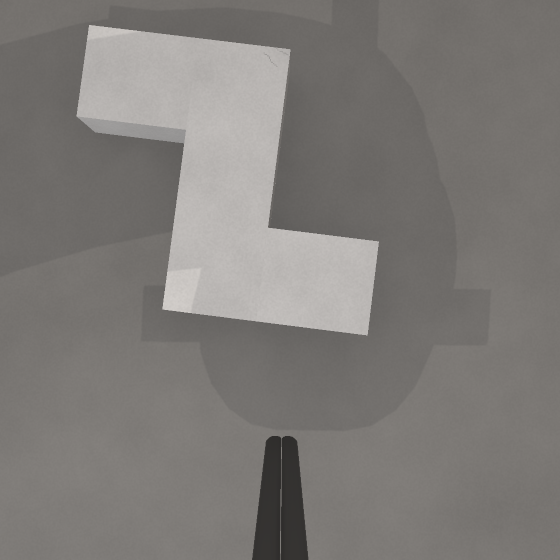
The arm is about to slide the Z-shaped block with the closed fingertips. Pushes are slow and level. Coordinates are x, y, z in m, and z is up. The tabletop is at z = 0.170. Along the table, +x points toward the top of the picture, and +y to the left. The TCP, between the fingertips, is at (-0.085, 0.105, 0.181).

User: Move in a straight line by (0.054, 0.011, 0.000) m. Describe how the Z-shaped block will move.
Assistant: It slides along with almost no turn.

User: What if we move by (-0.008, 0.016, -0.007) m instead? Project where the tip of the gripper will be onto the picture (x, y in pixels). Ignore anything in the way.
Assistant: (233, 456)

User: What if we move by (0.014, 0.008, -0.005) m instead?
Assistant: (258, 391)

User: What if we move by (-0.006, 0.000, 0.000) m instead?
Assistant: (281, 458)

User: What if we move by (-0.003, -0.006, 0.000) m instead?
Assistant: (298, 448)

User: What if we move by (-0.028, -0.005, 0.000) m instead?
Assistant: (296, 527)
